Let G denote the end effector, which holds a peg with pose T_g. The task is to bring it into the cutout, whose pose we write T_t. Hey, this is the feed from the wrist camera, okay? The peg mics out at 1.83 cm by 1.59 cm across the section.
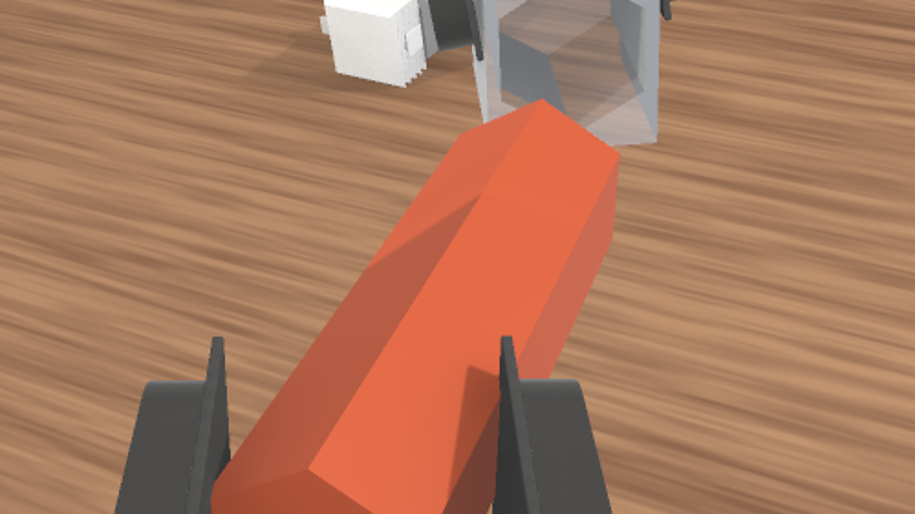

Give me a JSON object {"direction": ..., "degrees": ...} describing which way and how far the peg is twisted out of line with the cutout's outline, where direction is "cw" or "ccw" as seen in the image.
{"direction": "cw", "degrees": 4}

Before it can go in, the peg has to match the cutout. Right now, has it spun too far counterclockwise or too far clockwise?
clockwise
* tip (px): (536, 187)
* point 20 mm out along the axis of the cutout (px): (592, 115)
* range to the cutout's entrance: 19.5 cm

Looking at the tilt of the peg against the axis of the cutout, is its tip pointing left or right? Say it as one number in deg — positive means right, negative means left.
+18

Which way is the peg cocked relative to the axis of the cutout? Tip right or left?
right
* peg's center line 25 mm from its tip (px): (469, 303)
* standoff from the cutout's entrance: 0.032 m
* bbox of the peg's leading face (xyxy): [458, 103, 619, 266]
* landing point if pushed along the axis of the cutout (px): (511, 81)
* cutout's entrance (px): (572, 55)
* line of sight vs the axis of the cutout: 19 degrees
